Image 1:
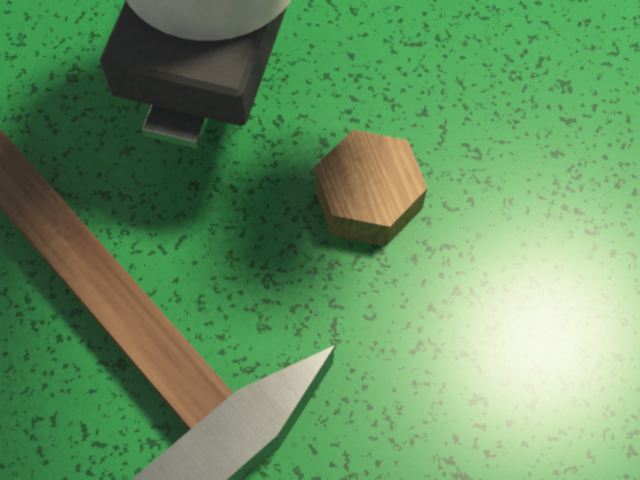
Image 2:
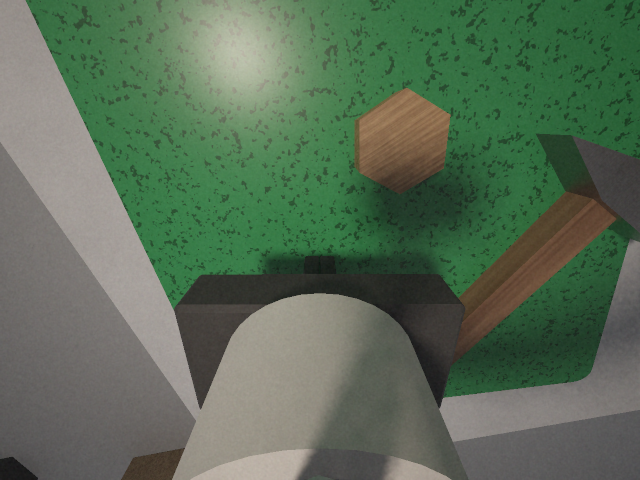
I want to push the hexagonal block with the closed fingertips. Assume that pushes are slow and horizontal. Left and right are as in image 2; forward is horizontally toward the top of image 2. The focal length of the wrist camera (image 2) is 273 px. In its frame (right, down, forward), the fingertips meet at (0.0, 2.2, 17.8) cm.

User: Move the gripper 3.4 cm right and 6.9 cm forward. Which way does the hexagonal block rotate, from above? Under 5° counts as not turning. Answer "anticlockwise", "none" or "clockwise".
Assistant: none

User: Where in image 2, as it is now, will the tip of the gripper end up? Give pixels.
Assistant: (381, 164)

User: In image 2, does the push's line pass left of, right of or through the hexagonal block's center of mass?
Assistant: Through it

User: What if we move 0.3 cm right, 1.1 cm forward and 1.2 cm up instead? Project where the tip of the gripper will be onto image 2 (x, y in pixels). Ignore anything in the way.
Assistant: (324, 268)

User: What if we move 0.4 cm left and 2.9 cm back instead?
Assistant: (314, 309)

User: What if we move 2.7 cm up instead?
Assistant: (319, 297)

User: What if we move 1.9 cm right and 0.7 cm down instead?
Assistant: (347, 268)
